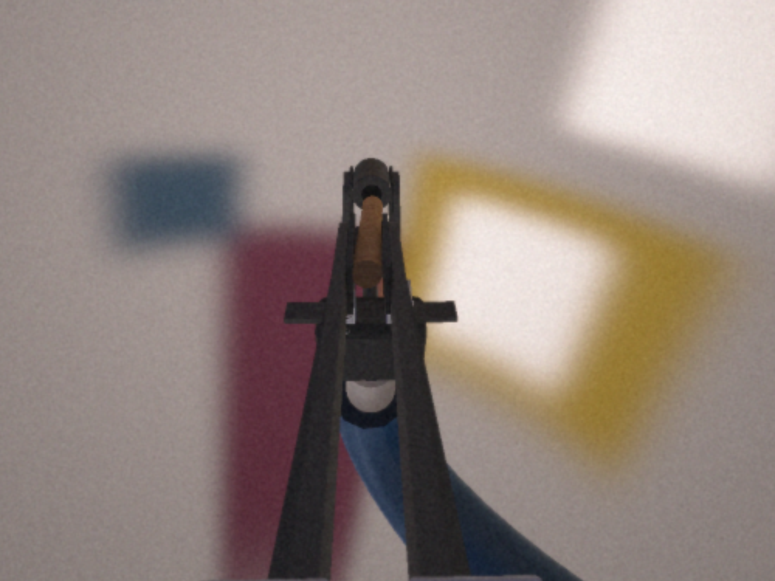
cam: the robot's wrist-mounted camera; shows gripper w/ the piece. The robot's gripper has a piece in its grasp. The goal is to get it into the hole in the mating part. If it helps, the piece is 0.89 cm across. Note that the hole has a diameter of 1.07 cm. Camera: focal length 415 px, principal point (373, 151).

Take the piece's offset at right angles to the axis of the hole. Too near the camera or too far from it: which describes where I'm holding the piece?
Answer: Too near the camera.
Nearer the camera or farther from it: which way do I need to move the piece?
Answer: Farther from it.
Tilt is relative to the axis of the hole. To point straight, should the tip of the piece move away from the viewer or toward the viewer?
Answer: toward
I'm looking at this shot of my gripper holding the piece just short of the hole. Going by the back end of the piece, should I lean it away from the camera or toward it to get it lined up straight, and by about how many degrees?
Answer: Away from the camera, 9°
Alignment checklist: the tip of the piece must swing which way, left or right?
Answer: left
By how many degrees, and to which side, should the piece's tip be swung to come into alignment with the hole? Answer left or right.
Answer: 2 degrees, left
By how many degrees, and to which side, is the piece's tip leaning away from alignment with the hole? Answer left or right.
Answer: 2 degrees, right
